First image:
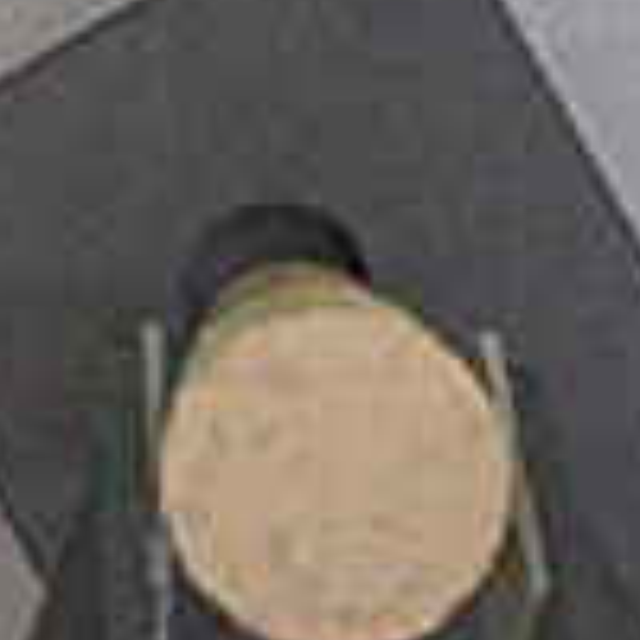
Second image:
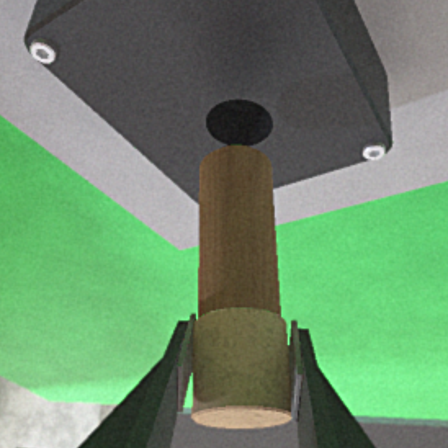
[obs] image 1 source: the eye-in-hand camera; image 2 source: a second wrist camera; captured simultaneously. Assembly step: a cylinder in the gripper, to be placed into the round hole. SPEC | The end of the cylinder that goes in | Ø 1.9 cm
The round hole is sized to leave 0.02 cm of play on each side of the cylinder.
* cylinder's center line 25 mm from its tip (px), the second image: [237, 246]
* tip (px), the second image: [235, 163]

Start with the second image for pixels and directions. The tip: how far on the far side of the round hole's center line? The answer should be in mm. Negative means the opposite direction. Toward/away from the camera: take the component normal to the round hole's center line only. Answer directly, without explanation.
-4.9

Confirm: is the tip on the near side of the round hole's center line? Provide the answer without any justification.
yes
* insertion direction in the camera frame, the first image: [-0.01, 0.00, 1.00]
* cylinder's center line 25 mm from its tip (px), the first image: [306, 398]
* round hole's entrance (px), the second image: [239, 124]
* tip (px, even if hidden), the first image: [296, 364]
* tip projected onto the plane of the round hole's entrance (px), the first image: [275, 344]
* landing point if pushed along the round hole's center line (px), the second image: [239, 111]

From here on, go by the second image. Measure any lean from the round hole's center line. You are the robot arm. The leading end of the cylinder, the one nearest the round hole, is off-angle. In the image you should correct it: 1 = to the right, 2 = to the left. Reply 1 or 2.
1

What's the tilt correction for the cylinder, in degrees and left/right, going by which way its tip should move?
5° right
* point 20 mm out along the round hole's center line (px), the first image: [301, 313]
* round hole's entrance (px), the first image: [277, 295]

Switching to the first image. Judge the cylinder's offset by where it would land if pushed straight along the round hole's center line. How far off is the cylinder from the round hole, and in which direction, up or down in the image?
4.9 mm down

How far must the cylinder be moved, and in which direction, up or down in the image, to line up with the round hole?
4.9 mm up
